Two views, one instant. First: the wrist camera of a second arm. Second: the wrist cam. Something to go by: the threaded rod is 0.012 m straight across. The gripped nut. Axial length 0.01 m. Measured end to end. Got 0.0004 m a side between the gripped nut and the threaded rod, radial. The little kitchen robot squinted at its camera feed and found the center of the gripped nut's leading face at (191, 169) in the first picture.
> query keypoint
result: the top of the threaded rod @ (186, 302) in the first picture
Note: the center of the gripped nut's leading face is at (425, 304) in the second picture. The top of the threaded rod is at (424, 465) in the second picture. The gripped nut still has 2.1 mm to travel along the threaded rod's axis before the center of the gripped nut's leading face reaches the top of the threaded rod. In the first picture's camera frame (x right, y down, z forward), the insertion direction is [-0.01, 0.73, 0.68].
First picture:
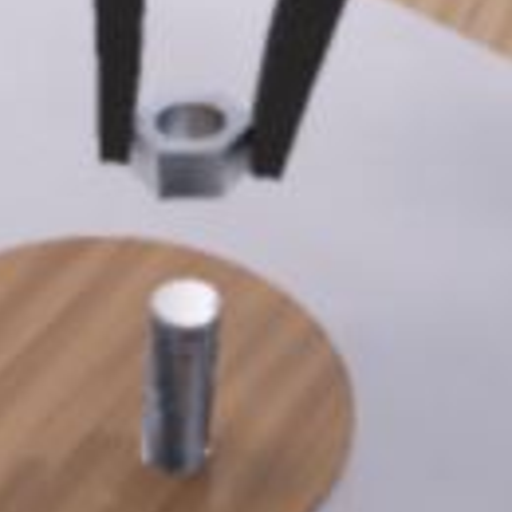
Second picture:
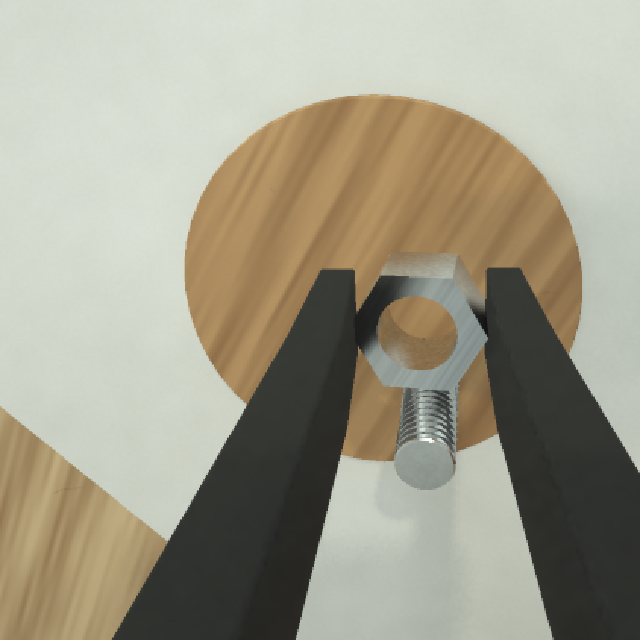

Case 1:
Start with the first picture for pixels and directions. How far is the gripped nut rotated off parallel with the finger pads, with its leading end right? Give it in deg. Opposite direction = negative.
8
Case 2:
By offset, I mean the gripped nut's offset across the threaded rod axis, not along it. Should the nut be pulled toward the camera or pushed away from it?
pulled
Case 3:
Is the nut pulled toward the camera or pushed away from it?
pushed
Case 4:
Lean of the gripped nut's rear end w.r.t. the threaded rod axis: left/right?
left
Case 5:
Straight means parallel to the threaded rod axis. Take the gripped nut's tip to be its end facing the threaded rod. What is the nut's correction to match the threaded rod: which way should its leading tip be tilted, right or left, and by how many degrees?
Left, 4 degrees
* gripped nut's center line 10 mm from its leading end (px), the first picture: (190, 121)
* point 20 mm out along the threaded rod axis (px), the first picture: (194, 204)
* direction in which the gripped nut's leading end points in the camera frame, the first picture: [0.06, 0.76, 0.65]
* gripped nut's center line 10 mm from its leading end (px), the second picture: (417, 333)
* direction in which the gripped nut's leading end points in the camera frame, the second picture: [0.16, -0.25, 0.96]
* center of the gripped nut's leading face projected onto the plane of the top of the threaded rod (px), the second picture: (426, 299)
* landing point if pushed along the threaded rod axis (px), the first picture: (190, 178)
